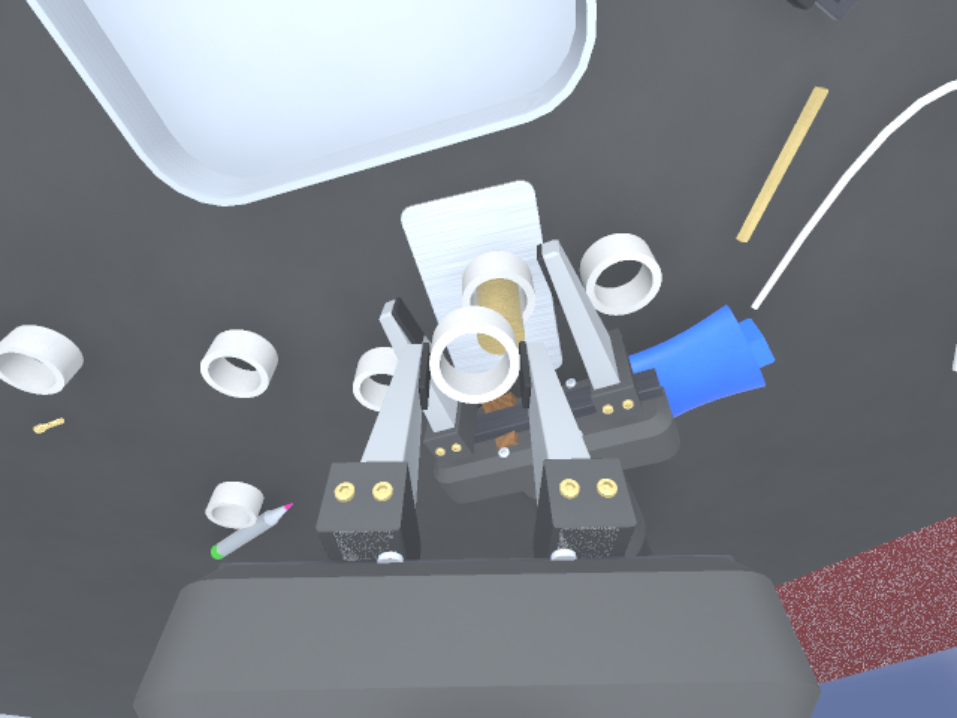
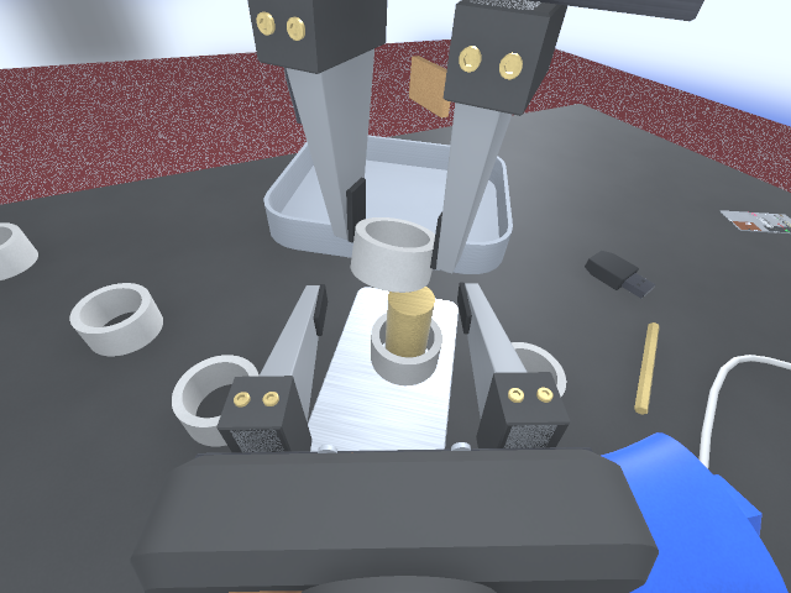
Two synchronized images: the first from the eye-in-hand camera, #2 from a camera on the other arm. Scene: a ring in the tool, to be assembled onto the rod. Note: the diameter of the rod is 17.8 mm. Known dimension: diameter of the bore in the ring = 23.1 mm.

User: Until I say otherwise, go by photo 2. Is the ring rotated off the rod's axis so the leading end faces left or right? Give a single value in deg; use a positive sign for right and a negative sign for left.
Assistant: -6
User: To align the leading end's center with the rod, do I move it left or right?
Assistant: right
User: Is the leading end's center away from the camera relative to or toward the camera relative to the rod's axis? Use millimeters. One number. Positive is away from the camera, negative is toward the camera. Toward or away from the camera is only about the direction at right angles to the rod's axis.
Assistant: 5.6
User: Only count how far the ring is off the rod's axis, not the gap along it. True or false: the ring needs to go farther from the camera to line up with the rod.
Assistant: False
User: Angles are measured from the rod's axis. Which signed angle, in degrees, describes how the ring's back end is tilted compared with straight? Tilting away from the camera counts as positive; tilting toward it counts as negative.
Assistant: +14°
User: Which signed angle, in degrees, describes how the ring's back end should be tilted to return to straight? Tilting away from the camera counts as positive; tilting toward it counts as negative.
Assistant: -14°
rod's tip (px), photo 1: (501, 337)
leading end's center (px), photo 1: (473, 345)
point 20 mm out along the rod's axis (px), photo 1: (504, 374)
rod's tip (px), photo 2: (411, 297)
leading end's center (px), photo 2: (390, 271)
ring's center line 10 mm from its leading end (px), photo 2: (395, 247)
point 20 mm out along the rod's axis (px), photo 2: (416, 256)
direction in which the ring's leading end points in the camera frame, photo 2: [-0.17, 0.84, 0.51]
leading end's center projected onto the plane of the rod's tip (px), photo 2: (389, 285)
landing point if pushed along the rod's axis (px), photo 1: (473, 332)
